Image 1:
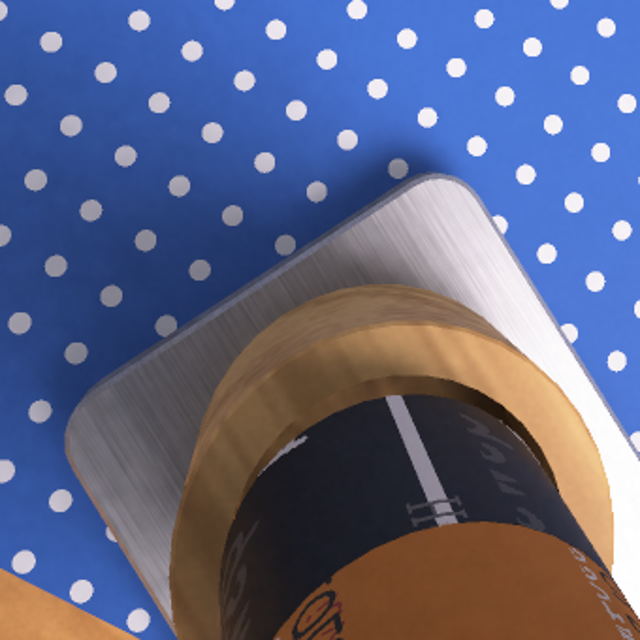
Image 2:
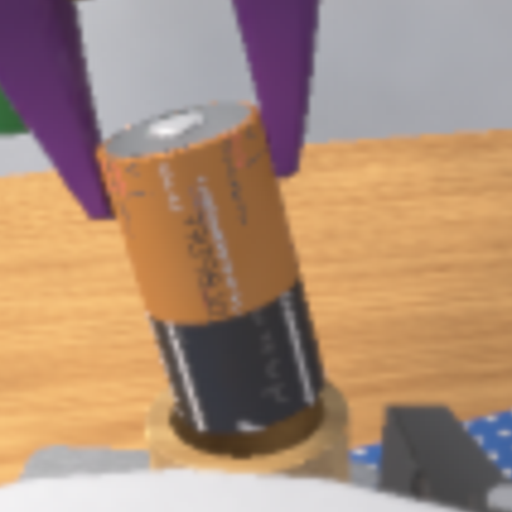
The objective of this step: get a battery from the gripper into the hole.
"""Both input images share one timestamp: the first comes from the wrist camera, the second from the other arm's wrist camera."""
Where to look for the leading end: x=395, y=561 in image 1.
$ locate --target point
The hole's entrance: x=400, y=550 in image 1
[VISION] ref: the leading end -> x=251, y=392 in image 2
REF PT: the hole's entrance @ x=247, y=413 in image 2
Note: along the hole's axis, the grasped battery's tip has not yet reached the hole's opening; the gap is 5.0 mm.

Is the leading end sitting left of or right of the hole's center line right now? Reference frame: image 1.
Left

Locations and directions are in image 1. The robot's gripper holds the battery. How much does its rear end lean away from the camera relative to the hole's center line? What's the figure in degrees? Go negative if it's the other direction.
11

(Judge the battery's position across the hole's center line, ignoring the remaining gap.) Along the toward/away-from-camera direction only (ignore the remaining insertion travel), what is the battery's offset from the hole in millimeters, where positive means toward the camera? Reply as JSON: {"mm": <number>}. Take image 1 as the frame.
{"mm": 0.9}

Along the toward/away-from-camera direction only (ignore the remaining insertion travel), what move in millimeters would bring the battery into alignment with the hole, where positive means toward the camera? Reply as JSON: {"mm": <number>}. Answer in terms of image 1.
{"mm": -0.9}
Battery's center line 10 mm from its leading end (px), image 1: x=413, y=618
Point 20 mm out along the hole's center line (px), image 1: x=423, y=628
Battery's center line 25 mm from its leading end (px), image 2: x=223, y=290
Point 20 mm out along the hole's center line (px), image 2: x=241, y=334
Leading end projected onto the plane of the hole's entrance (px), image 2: x=252, y=412
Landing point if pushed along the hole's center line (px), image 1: x=390, y=544

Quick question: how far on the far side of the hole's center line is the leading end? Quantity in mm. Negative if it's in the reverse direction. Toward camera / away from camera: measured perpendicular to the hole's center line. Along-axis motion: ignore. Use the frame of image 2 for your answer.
0.3

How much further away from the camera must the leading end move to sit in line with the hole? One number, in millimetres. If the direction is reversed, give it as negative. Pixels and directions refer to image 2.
-0.3
